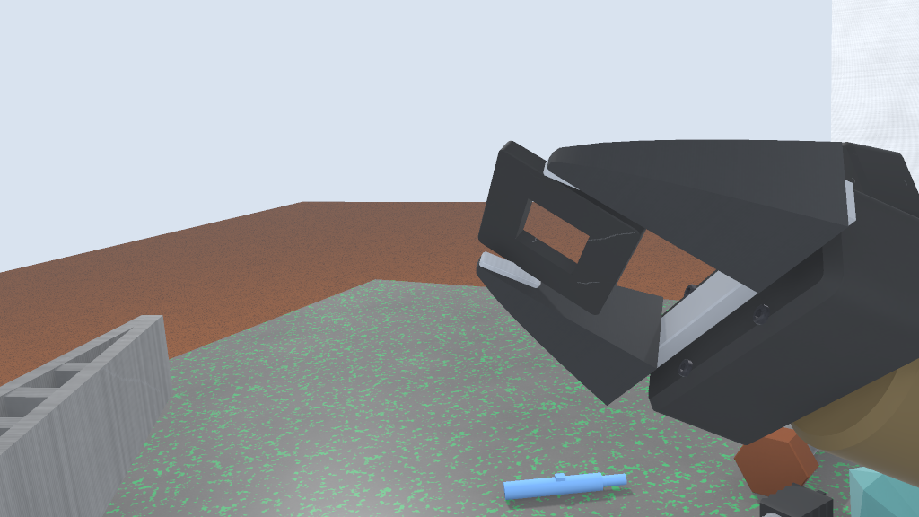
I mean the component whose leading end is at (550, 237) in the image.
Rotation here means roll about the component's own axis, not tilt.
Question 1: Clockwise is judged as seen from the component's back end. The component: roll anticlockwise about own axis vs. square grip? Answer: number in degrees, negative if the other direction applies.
-11

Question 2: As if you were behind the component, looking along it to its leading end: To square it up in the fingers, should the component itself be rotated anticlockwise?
yes

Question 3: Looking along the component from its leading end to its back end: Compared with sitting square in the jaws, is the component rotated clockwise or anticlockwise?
anticlockwise
